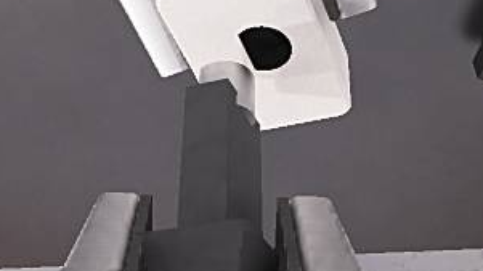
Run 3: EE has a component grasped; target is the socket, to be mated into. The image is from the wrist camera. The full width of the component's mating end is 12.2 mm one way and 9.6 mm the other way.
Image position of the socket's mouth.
[262, 49]

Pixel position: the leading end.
[225, 77]

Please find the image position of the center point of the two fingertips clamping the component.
[213, 229]

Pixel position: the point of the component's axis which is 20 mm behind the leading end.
[223, 166]

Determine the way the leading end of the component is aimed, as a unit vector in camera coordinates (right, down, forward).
[0.03, -0.77, 0.63]

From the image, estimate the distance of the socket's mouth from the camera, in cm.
14.0 cm

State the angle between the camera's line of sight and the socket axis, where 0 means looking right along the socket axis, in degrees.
41°

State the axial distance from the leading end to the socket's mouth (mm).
6.0 mm

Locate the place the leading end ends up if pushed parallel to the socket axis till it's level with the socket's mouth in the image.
[227, 57]

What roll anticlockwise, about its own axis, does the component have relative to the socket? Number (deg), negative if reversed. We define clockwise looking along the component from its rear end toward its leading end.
-1

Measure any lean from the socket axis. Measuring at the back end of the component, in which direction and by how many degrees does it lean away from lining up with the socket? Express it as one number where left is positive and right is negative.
-5°

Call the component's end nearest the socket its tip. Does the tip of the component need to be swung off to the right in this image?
Yes.

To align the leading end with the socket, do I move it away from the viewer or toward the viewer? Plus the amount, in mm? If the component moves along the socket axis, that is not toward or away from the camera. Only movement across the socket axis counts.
Toward, 3.5 mm

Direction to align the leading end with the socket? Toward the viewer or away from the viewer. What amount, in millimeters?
Toward, 3.5 mm

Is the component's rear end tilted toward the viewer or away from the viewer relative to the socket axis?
Away

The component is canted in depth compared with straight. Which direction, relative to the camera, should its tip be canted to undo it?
Away from the camera
